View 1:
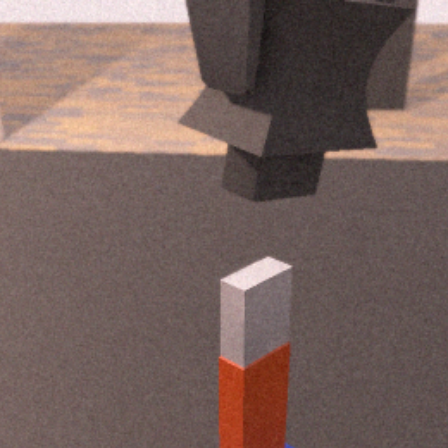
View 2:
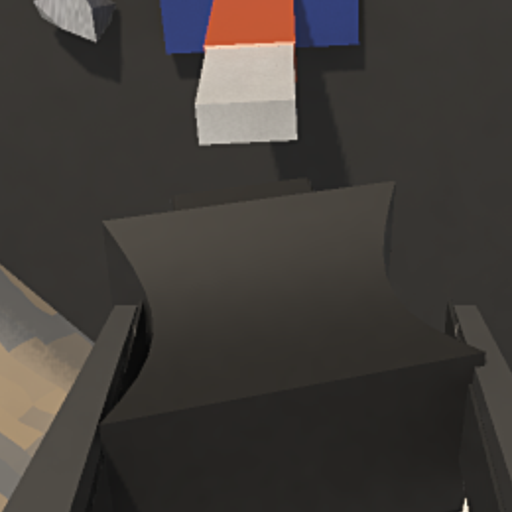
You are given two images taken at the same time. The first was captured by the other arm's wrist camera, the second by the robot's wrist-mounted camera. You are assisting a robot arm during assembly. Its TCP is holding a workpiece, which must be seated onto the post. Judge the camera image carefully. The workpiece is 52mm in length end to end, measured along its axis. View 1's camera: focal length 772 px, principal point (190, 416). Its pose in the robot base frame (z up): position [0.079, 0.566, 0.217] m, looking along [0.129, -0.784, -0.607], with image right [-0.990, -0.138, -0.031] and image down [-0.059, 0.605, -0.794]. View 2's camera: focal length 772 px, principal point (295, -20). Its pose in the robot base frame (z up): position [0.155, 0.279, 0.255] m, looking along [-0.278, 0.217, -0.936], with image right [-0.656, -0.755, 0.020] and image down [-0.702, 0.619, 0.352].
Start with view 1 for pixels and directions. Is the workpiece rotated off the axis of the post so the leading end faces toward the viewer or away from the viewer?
Toward
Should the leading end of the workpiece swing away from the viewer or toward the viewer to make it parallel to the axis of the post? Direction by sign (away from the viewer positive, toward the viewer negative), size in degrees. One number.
6
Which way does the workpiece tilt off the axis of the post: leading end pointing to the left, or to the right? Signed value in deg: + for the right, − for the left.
-10
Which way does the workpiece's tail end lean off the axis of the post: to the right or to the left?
Right
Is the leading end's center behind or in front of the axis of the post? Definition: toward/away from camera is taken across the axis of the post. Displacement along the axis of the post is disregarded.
In front
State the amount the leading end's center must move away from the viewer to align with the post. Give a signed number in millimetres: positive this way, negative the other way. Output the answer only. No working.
2.7
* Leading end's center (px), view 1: (268, 190)
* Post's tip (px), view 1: (256, 273)
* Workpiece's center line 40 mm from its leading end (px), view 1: (299, 40)
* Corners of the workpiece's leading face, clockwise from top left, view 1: (218, 186), (281, 180), (316, 195), (255, 202)
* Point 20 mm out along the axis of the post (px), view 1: (258, 212)
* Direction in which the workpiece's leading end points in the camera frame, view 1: [-0.15, 0.84, 0.53]
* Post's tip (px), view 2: (246, 122)
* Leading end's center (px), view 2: (242, 216)
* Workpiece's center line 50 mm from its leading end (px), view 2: (298, 462)
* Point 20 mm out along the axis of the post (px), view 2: (242, 174)
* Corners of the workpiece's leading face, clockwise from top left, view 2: (170, 194), (309, 176), (308, 236), (174, 256)
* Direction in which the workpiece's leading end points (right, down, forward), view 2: [-0.21, -0.39, 0.90]
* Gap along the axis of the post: 27.8 mm
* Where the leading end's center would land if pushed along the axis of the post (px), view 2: (247, 137)
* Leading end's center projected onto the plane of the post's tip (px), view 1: (266, 277)
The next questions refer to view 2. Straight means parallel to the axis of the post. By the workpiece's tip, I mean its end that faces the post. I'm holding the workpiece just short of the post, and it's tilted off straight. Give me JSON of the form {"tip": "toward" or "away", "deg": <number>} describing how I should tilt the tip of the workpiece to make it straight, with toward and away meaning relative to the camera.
{"tip": "away", "deg": 2}
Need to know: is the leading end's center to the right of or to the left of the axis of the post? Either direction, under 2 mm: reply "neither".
neither
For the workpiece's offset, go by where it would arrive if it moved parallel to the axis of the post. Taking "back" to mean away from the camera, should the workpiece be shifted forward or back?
forward
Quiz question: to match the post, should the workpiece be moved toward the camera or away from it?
Toward it
